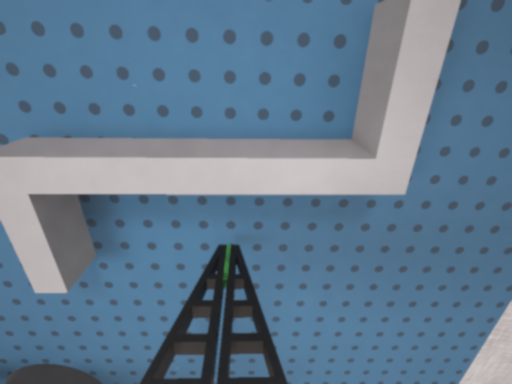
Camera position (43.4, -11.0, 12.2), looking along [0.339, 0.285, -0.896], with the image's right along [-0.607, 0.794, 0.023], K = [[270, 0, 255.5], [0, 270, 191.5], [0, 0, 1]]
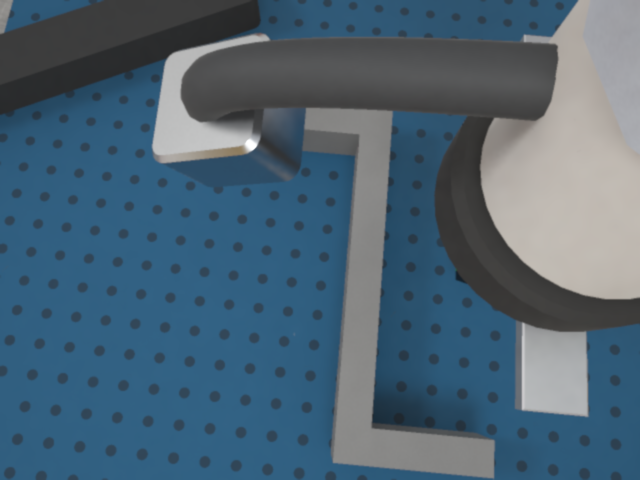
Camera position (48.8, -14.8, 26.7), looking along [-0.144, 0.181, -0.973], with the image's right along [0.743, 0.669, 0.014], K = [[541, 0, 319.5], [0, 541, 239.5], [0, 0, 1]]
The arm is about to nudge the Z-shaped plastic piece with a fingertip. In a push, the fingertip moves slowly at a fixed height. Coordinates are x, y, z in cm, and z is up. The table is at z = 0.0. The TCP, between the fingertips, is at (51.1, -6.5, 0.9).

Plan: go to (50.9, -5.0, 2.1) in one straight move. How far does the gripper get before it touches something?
All the way
